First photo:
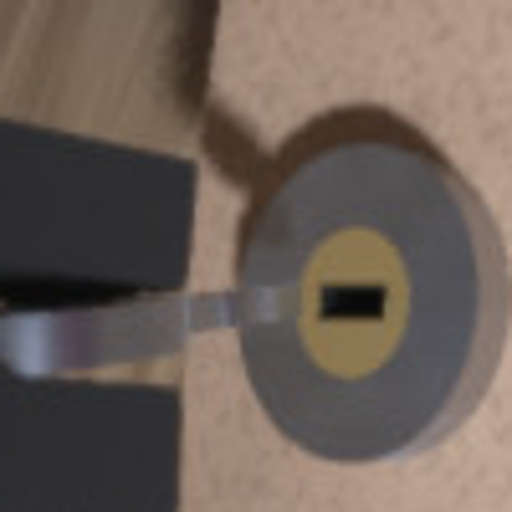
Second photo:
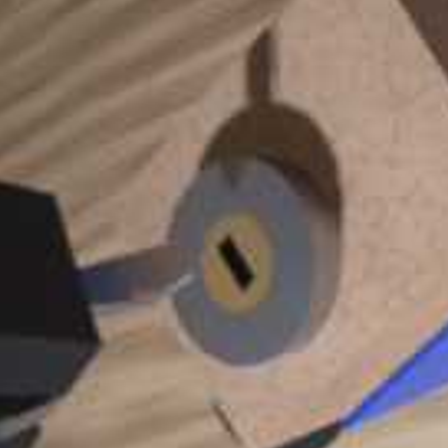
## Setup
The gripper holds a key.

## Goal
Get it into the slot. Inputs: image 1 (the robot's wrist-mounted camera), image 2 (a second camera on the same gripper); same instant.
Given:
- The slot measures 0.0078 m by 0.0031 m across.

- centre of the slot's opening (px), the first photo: (352, 302)
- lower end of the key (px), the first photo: (292, 300)
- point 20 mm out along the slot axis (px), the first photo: (228, 290)
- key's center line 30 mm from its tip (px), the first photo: (80, 329)
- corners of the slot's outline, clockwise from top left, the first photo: (320, 284), (386, 285), (384, 320), (318, 319)
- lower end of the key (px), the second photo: (190, 268)
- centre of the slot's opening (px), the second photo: (235, 262)
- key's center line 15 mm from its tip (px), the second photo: (109, 292)
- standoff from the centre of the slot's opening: 9.3 mm
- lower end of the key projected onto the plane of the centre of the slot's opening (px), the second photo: (232, 261)
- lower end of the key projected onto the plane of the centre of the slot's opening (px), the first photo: (347, 306)

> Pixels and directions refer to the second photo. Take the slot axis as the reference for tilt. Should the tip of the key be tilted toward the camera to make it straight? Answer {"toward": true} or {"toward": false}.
{"toward": false}

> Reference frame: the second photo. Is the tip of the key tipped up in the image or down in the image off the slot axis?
up

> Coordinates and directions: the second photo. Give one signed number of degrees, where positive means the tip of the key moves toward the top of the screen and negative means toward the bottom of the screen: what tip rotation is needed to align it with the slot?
-4.6

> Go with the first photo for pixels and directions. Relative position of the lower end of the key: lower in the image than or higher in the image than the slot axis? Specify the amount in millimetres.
lower, 0.3 mm

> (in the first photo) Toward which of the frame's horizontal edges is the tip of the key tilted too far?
Toward the top edge

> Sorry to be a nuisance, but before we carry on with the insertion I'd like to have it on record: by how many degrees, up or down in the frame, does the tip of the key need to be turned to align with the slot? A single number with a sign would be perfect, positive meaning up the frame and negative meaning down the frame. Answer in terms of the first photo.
-6.2°
